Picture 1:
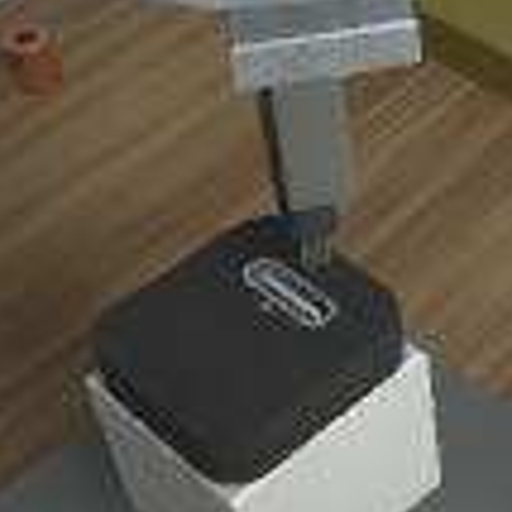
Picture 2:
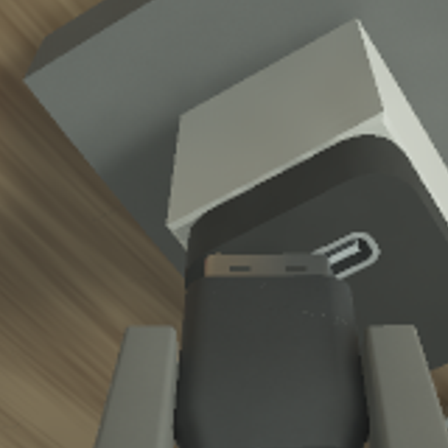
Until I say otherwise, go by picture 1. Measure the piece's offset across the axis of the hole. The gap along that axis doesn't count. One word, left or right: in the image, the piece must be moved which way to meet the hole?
left
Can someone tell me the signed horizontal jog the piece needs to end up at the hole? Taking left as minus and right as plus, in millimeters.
-6 mm
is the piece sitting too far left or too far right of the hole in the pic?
too far right
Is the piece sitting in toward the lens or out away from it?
out
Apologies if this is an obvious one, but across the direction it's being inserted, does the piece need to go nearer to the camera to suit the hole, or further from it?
nearer
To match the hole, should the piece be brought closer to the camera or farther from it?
Closer
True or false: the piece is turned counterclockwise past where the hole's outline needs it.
False
